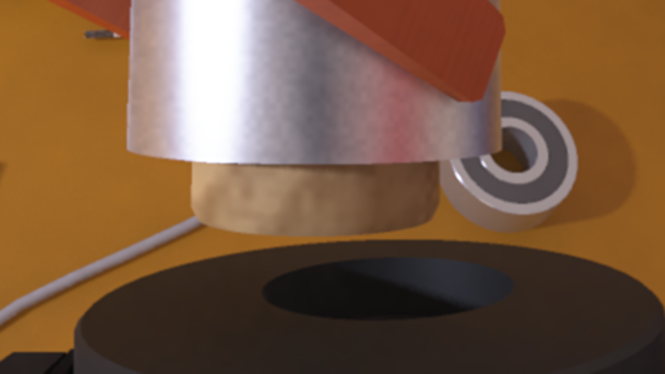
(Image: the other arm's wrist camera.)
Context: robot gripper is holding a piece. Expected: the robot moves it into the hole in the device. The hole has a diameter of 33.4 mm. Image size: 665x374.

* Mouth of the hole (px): [387, 284]
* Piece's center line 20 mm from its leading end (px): [317, 56]
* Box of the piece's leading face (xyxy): [197, 197, 432, 236]
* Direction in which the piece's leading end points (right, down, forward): [0.00, 1.00, -0.09]
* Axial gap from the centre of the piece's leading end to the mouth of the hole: 10.4 mm
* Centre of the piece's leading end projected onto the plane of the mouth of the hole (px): [318, 298]
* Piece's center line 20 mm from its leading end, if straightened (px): [311, 56]
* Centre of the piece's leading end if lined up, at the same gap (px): [384, 204]
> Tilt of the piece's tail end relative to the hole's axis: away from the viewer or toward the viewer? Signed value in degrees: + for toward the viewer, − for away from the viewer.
0
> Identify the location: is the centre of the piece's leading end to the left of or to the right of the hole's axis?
Left
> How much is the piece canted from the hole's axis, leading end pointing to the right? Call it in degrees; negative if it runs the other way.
-2
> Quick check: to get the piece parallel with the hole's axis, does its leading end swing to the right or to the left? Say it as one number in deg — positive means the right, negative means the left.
+2
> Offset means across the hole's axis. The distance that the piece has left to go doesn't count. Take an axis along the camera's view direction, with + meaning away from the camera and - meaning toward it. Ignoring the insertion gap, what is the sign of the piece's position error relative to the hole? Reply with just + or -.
-
